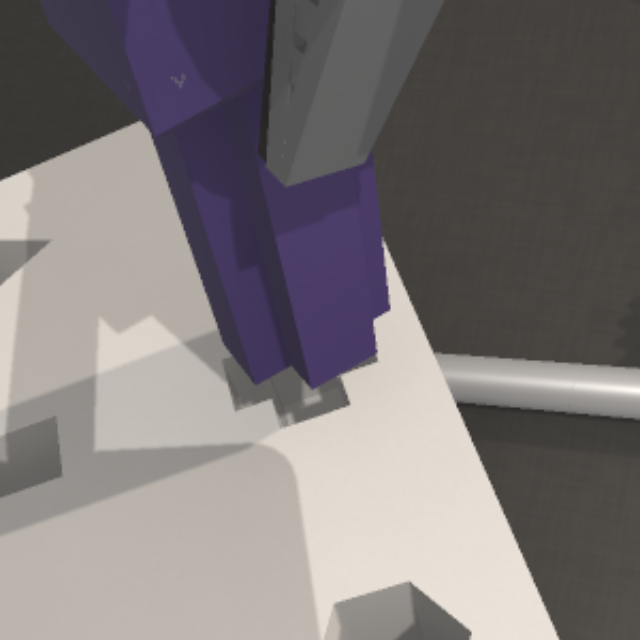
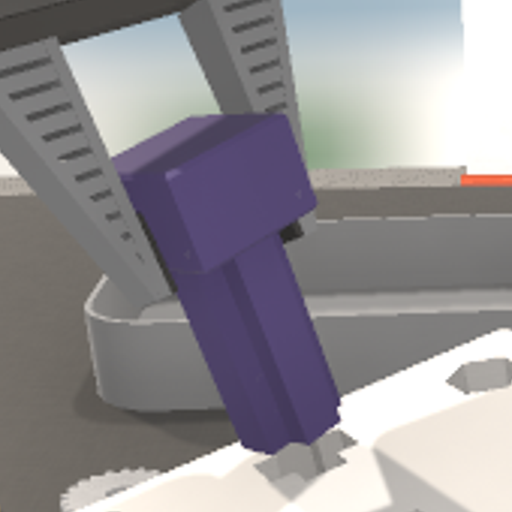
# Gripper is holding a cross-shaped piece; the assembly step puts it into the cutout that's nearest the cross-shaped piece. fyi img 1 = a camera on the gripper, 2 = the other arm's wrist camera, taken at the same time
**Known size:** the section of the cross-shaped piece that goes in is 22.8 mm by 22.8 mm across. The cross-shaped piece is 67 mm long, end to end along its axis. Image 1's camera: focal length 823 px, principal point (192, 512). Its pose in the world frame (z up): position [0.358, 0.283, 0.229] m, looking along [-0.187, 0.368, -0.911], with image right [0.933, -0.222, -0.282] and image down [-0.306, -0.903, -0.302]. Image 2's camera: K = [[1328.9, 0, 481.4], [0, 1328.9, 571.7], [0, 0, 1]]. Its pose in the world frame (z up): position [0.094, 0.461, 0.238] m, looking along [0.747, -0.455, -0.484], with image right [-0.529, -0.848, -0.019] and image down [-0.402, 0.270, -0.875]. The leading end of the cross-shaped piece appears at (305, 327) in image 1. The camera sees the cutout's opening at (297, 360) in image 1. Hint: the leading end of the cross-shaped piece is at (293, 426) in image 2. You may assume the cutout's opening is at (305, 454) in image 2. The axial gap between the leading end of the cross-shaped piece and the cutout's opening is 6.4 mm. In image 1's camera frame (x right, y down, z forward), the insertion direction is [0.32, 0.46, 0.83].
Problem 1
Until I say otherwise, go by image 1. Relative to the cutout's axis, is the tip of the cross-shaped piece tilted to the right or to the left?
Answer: left
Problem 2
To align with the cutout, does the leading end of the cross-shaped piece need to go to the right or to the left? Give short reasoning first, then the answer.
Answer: Tip at (305, 327), cutout at (297, 360)
Gap along the axis ≈ 6.4 mm
Pushed straight in, it lands at (313, 354)
Its miss has a component of 17.5 px to the right
Scale that way ≈ 6.49 px/mm
Offset = 17.5 / 6.49 = 2.7 mm
=> left
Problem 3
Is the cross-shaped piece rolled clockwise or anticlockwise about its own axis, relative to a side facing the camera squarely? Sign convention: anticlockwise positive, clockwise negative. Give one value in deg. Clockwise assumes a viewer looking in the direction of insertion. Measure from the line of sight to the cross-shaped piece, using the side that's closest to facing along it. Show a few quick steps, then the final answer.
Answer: Across its tip, its midline runs from (239, 364) to (370, 291)
Square to the camera, that would run from (231, 347) to (381, 307)
So it's rolled about 21° anticlockwise
=> +21
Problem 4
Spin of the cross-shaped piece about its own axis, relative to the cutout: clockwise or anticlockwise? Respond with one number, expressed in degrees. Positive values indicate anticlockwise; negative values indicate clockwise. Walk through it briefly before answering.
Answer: Across its tip, its midline runs from (239, 364) to (370, 291)
Matched to the cutout, that would run from (232, 350) to (379, 303)
So it's rolled about 17° anticlockwise
=> +17
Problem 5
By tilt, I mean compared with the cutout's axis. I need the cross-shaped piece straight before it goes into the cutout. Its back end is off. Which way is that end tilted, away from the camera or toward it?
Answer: Away from the camera.
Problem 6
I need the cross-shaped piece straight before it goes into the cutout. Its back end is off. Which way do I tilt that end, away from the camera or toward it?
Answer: Toward the camera.
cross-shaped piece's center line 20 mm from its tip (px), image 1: (279, 217)
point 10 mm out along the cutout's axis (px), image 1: (282, 319)
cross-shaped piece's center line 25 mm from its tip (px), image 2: (254, 329)
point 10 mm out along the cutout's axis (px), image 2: (295, 416)
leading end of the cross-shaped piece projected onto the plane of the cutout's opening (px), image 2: (300, 450)
